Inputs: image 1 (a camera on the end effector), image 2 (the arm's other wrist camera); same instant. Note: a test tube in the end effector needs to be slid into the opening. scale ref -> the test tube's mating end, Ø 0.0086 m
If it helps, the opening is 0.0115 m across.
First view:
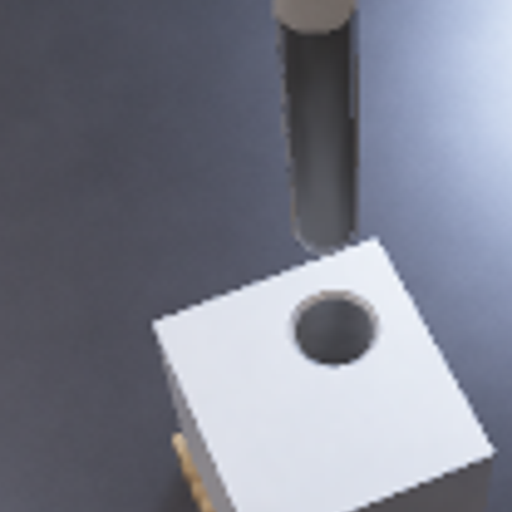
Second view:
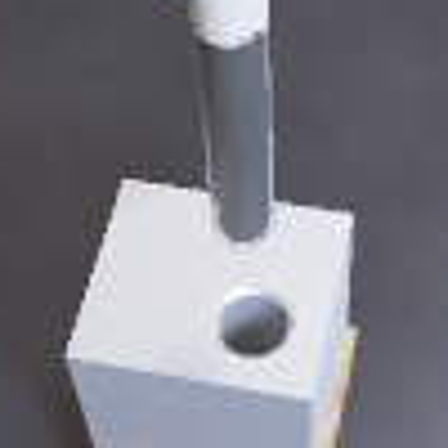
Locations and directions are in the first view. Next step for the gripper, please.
It's lined up and straight, so slide it straight in.
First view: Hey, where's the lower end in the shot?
(326, 230)
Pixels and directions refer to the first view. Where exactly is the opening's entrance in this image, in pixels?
(334, 328)
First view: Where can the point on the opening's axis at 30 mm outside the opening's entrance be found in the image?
(327, 198)
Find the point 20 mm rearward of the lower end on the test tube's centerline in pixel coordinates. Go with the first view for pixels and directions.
(321, 126)
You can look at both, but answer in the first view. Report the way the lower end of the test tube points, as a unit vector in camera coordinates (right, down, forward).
[0.04, 0.45, 0.89]
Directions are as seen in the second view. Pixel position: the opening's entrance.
(252, 322)
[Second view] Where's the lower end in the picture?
(244, 226)
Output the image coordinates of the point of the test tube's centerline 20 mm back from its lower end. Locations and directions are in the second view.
(238, 131)
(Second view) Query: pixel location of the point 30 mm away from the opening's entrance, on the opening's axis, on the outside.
(245, 204)
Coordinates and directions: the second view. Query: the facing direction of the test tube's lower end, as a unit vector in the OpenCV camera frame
[0.06, 0.44, 0.89]
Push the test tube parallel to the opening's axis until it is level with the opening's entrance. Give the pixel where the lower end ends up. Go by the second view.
(250, 318)
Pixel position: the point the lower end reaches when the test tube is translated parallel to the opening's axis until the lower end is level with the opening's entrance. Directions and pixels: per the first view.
(332, 331)
